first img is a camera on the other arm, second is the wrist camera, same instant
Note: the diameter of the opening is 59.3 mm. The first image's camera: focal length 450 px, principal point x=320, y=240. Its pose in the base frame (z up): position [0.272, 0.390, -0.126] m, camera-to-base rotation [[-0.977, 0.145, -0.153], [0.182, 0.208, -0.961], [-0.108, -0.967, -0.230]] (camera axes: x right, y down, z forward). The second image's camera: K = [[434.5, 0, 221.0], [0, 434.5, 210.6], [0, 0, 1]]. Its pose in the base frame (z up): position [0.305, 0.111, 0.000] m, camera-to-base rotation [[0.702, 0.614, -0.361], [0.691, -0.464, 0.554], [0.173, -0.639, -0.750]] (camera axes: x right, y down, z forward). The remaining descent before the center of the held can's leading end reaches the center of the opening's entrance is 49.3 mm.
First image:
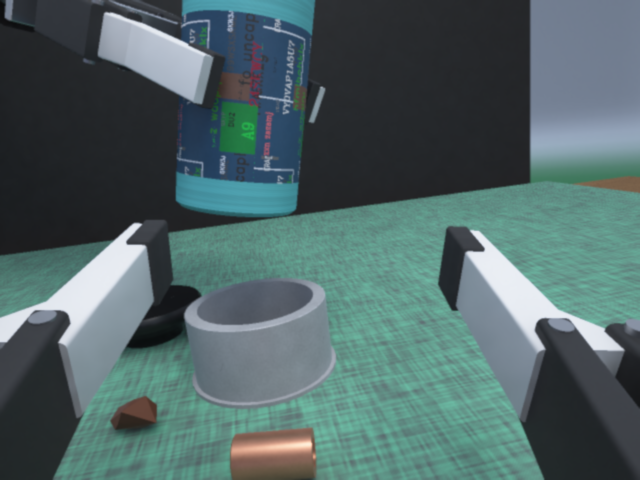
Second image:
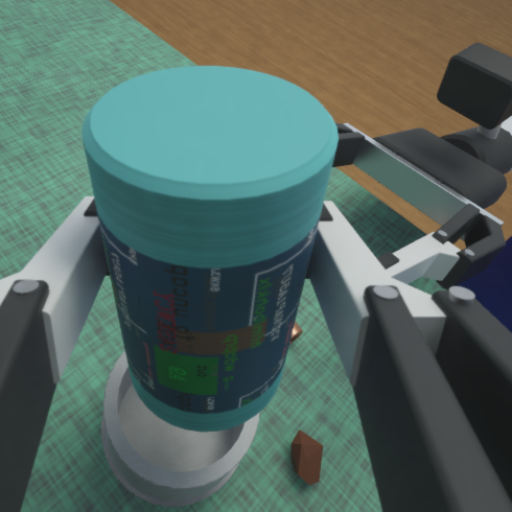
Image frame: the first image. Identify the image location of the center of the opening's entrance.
x=255, y=300
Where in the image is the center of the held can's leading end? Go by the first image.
x=237, y=206
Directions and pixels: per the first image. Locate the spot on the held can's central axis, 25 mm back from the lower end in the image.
x=240, y=154
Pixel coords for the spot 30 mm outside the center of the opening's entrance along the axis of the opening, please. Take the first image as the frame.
x=247, y=243
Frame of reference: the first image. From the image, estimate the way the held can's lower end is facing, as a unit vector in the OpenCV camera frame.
[-0.10, 0.97, 0.21]
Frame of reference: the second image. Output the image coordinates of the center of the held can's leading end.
x=206, y=355
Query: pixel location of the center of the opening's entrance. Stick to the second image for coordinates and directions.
x=184, y=397
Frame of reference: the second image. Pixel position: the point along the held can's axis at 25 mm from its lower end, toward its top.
x=207, y=315
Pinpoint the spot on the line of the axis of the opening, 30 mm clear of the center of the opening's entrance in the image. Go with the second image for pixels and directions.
x=192, y=373
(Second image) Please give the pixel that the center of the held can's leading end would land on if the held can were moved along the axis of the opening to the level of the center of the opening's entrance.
x=190, y=397
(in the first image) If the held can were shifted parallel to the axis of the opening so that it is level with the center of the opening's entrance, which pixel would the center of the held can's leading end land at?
x=251, y=302
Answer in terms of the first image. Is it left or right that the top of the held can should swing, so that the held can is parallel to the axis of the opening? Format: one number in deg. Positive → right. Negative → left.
-12
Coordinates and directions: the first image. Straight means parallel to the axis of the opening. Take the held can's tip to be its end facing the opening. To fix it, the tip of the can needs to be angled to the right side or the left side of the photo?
It needs to be angled to the right side.
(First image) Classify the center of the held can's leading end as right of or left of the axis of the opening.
left
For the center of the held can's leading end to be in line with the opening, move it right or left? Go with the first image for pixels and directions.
right
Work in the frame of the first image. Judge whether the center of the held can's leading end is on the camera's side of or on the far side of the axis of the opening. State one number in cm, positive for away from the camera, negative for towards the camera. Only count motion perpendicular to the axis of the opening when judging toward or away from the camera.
-0.21
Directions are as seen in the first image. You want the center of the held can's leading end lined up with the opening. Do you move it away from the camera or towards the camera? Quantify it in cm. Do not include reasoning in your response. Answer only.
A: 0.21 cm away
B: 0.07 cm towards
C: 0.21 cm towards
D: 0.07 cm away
A
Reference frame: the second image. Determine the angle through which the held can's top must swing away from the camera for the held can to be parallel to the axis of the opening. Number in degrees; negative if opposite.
-6
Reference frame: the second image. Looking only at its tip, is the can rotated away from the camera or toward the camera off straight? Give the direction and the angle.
Toward the camera, 6°
